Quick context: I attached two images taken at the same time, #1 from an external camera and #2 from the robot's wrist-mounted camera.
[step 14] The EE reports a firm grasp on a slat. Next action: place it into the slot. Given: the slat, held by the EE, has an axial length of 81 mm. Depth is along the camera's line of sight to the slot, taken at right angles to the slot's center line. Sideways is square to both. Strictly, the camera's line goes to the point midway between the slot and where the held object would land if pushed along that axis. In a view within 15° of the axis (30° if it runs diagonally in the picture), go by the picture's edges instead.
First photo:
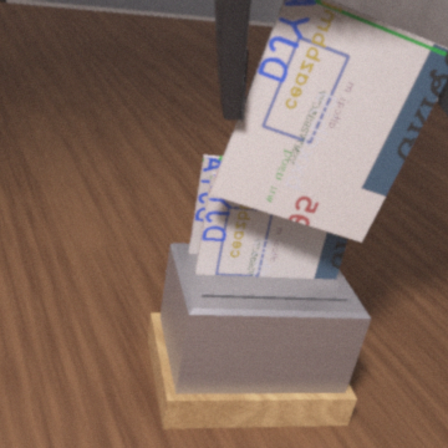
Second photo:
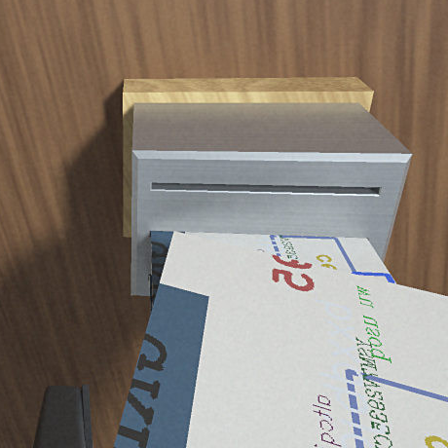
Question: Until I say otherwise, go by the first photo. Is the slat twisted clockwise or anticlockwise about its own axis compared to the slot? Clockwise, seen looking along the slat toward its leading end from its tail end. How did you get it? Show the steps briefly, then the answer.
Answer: Across its leading end, its midline runs from [211, 194] to [359, 240]
Matched to the slot, that would run from [212, 198] to [356, 237]
So it's rolled about 6° clockwise
So: clockwise
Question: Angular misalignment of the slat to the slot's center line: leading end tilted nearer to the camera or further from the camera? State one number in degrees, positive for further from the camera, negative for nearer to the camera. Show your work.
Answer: If it were straight, the slat would be seen about 66° from end-on
It's seen about 71° from end-on
Its tail end leans 71 - 66 = 5° further from the camera, so its leading end points nearer to the camera
So: -5
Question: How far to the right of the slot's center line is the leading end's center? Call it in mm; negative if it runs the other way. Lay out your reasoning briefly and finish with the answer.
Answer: Leading end at [287, 218], slot at [277, 297]
Gap along the axis ≈ 38.9 mm
Pushed straight in, it lands at [268, 296]
Its miss has a component of 9.0 px to the left
Scale that way ≈ 2.26 px/mm
Offset = 9.0 / 2.26 = 4.0 mm
So: -4.0
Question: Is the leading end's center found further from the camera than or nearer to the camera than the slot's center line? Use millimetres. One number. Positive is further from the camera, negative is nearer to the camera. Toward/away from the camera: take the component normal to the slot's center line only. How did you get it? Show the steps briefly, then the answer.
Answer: The first photo: leading end at [287, 218], slot at [277, 297]
The second photo: leading end at [310, 266], slot at [262, 189]
Let g be the gap along the axis, d the offset away from the first photo's camera, and s the offset to the right in the first photo
s ≈ -4.0 mm
In the first photo it looks 32.7 mm out along the axis: 0.86 g + 0.51 d = 32.7
In the second photo it looks 3.7 mm across the axis (right is positive): -0.73 d - 0.69 s = 3.7
Solving: g = 38.8 mm, d = -1.3 mm
So: -1.3
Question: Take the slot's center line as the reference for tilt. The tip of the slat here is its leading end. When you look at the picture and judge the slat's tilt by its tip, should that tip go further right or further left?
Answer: The tip should go further right.
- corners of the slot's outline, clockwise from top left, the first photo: [202, 293], [347, 298], [349, 301], [203, 296]
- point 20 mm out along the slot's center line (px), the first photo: [287, 258]
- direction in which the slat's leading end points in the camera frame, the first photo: [-0.35, 0.82, 0.46]
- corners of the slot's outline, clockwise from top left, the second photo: [153, 183], [378, 188], [376, 195], [153, 189]
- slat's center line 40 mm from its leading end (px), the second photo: [323, 398]
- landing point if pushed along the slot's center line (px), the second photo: [275, 189]
